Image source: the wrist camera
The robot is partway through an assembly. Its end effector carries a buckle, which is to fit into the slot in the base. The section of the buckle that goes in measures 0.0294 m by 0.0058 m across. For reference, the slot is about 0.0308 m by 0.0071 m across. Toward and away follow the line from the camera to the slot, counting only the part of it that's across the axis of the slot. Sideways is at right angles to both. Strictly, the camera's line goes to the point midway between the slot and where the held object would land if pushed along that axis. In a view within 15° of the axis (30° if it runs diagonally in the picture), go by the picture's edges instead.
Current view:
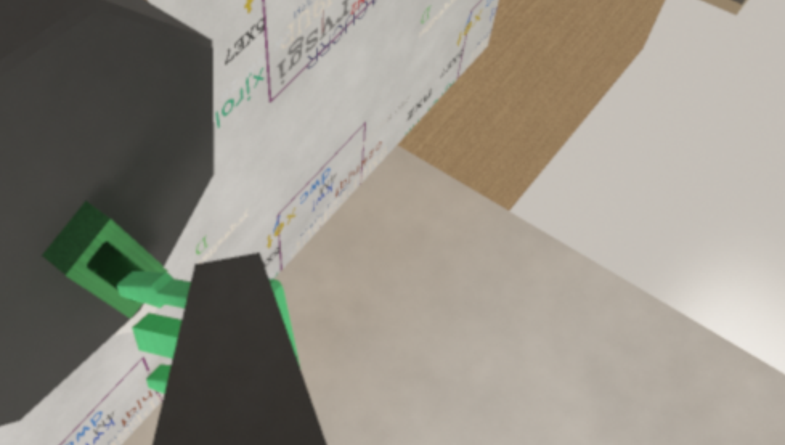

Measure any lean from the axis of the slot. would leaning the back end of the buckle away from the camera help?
yes
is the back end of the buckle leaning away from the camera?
no
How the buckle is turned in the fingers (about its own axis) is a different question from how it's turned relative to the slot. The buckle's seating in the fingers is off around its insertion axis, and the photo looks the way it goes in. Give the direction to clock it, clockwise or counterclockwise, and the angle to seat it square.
clockwise, 3°
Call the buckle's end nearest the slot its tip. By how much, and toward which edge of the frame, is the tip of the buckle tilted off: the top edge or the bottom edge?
20° toward the bottom edge
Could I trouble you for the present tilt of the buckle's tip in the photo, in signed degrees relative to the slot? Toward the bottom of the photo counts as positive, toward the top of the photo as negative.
+20°
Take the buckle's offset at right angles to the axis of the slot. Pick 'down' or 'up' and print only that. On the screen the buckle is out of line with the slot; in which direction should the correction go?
up
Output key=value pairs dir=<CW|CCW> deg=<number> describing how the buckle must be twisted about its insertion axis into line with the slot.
dir=CCW deg=36
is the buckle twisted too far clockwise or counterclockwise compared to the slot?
clockwise
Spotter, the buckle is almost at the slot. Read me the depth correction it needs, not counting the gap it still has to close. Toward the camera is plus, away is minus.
-3.0 mm
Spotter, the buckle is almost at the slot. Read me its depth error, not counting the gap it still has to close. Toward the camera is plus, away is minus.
+3.0 mm
